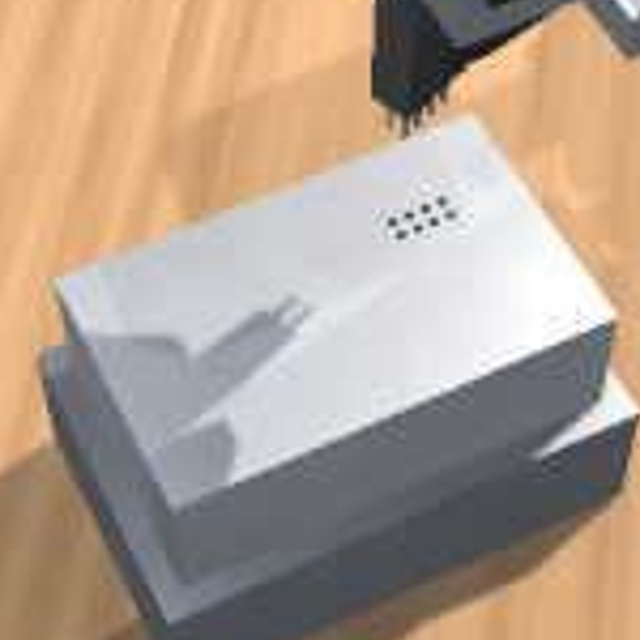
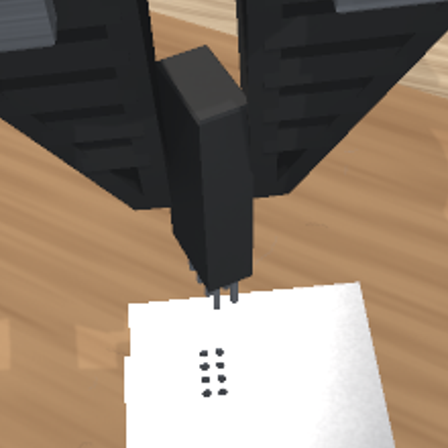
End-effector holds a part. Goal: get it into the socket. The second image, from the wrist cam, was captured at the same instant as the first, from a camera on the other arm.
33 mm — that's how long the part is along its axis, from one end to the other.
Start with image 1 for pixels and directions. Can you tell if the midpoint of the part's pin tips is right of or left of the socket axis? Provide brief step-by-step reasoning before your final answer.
Bottom at [416, 113], socket at [421, 218]
Gap along the axis ≈ 25.6 mm
Pushed straight in, it lands at [410, 233]
Its miss has a component of 10.1 px left
Scale that way ≈ 7.33 px/mm
Offset = 10.1 / 7.33 = 1.4 mm
So: left
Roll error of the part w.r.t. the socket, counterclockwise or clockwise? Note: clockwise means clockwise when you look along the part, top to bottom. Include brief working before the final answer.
Across its bottom, its midline runs from [406, 106] to [426, 120]
Matched to the socket, that would run from [410, 104] to [422, 123]
So it's rolled about 21° counterclockwise
So: counterclockwise
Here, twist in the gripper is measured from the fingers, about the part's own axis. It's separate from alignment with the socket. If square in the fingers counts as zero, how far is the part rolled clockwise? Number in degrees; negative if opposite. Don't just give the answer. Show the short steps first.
Across its bottom, its midline runs from [406, 106] to [426, 120]
Square in the fingers, that would run from [410, 104] to [422, 123]
So it's rolled about 21° counterclockwise
So: -21
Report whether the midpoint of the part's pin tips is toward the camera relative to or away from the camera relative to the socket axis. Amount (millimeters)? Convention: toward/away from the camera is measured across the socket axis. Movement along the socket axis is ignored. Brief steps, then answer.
Image 1: bottom at [416, 113], socket at [421, 218]
Image 2: bottom at [213, 284], socket at [213, 372]
Let g be the gap along the axis, d the offset away from image 1's camera, and s the offset to the right in image 1
s ≈ -1.4 mm
In image 1 it looks 13.2 mm out along the axis: 0.6 g + 0.8 d = 13.2
In image 2 it looks 1.5 mm across the axis (right is positive): -0.84 d + 0.53 s = 1.5
Solving: g = 25.6 mm, d = -2.7 mm
So: toward, 2.7 mm
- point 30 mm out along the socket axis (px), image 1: [429, 75]
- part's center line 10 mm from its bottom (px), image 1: [420, 63]
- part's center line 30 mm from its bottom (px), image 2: [204, 105]
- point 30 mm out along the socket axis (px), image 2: [198, 249]
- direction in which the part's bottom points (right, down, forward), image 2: [0.06, 0.57, 0.82]
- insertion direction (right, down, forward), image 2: [0.09, 0.56, 0.82]
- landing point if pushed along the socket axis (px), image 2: [223, 384]
